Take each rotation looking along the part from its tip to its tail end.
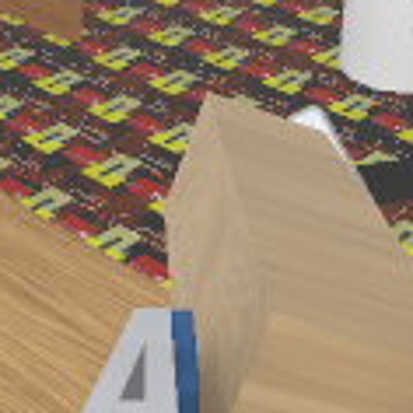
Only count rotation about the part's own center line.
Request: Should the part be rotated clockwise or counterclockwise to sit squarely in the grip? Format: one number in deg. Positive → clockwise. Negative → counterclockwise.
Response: 19.8

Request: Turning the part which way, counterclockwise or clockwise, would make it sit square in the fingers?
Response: clockwise
